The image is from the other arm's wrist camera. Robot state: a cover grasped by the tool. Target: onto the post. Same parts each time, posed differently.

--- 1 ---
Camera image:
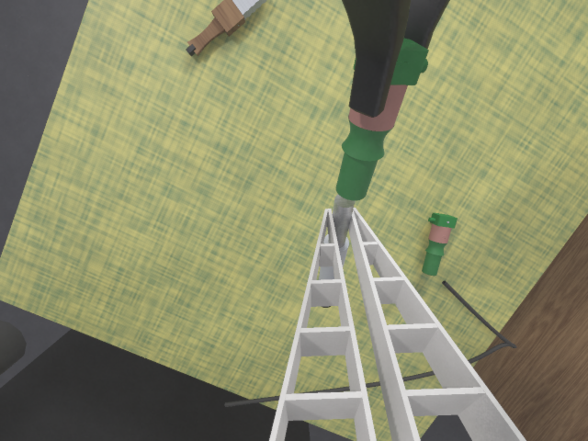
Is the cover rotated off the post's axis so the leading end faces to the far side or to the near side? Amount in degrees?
9 degrees to the near side
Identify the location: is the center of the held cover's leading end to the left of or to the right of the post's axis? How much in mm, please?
2.1 mm right
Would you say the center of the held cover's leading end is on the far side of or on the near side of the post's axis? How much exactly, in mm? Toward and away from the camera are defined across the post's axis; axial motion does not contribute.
1.6 mm to the near side
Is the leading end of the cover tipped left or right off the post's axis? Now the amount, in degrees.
3 degrees left
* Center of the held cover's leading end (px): (350, 191)
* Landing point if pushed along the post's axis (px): (348, 203)
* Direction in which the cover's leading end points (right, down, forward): [-0.09, 0.72, 0.69]

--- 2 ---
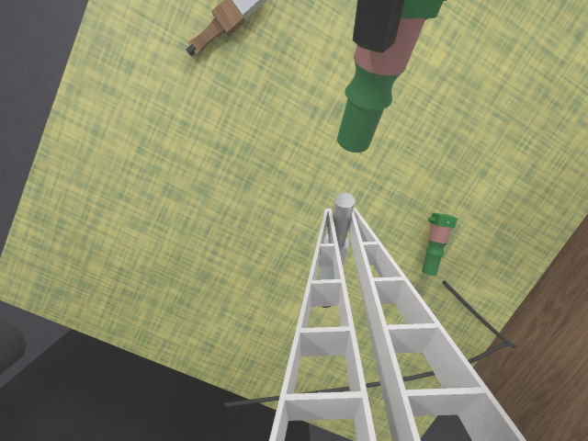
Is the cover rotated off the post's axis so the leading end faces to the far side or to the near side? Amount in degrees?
3 degrees to the far side
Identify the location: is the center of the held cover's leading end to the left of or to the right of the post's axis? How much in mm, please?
1.4 mm left
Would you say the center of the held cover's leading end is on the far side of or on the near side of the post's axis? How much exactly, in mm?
8.7 mm to the far side
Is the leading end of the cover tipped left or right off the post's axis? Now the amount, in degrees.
6 degrees left
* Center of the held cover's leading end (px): (353, 141)
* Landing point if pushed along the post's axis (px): (344, 188)
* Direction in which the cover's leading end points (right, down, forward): [-0.09, 0.55, 0.83]

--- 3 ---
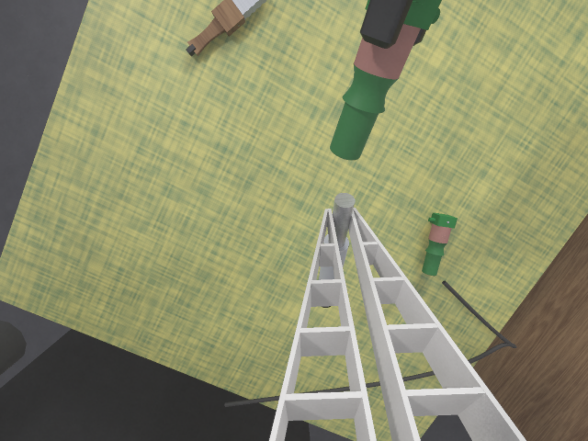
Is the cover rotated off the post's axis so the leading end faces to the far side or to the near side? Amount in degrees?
13 degrees to the near side
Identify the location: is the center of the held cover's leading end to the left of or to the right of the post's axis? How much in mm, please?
4.3 mm left
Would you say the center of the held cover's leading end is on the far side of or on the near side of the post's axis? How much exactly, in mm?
8.2 mm to the far side
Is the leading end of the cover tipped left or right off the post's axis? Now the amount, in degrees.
11 degrees left
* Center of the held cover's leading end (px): (344, 151)
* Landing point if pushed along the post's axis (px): (338, 187)
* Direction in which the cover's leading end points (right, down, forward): [-0.22, 0.72, 0.65]

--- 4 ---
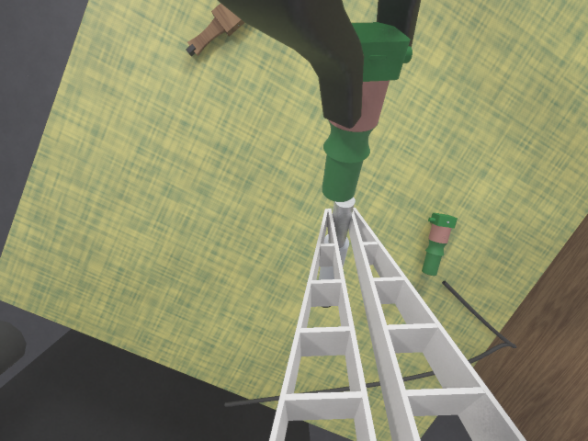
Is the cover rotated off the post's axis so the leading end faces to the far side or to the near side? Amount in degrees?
3 degrees to the near side
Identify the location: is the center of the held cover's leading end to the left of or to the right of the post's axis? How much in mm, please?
4.0 mm left
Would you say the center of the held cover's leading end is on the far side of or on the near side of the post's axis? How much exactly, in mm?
9.5 mm to the near side
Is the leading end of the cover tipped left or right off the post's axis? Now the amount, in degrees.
1 degree left
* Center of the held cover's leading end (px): (338, 190)
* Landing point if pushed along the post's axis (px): (334, 212)
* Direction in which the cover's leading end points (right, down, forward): [-0.03, 0.66, 0.75]

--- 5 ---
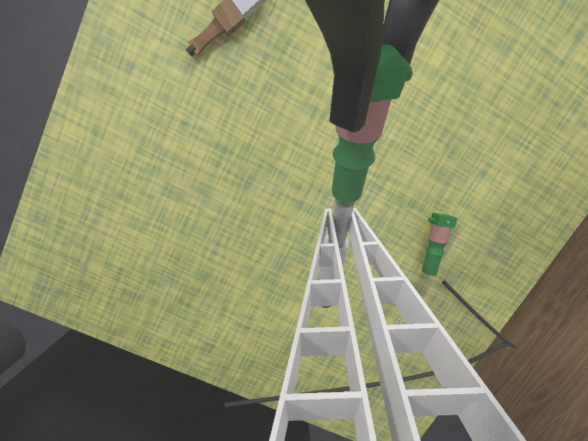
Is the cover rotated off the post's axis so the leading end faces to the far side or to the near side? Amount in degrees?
0 degrees
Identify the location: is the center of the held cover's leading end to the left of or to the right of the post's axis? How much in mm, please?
0.0 mm
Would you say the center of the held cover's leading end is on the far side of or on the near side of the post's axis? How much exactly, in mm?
0.0 mm
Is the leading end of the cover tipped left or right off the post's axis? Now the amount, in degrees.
0 degrees
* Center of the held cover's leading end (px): (346, 191)
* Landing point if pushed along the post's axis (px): (344, 200)
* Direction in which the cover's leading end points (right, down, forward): [0.00, 0.62, 0.79]

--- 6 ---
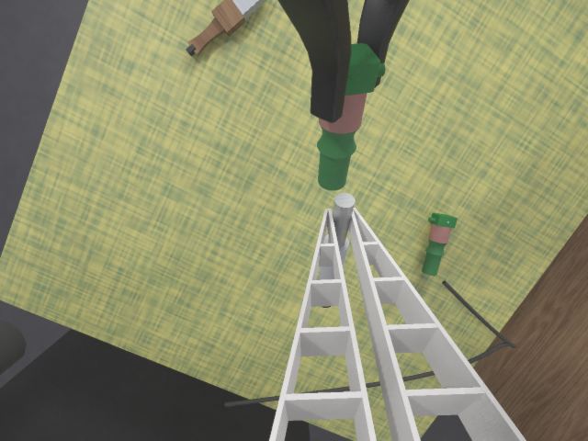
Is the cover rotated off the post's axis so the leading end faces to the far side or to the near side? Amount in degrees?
0 degrees
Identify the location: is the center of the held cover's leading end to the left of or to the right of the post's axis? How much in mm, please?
8.5 mm left
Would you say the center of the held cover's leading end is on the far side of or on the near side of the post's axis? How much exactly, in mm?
10.6 mm to the far side
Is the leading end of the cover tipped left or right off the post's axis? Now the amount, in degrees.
0 degrees
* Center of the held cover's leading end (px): (331, 181)
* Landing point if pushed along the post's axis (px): (331, 183)
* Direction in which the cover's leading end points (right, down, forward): [0.00, 0.62, 0.79]

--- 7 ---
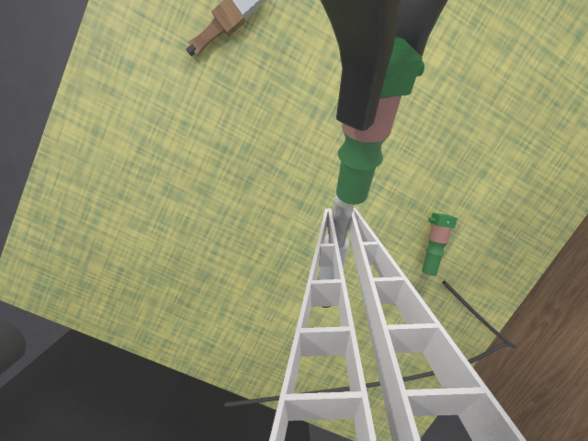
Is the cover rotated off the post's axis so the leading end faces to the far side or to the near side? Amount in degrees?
0 degrees
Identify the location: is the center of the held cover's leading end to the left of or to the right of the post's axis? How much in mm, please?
2.7 mm right
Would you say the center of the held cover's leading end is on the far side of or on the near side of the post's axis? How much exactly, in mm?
4.2 mm to the near side
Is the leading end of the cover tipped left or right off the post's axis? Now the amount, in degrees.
0 degrees
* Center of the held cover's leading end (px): (351, 193)
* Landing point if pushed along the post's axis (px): (348, 206)
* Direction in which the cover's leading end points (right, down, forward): [0.00, 0.62, 0.79]

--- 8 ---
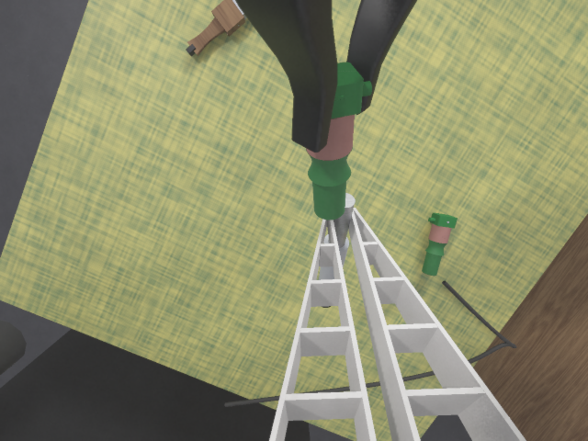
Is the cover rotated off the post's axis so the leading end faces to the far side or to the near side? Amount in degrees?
2 degrees to the near side
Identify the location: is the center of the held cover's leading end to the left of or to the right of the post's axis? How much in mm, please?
7.0 mm left
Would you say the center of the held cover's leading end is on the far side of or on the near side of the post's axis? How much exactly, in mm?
10.3 mm to the near side
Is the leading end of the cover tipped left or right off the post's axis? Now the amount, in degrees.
6 degrees right
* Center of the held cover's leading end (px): (329, 209)
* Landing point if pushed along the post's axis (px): (328, 212)
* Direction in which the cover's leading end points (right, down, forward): [0.09, 0.66, 0.74]
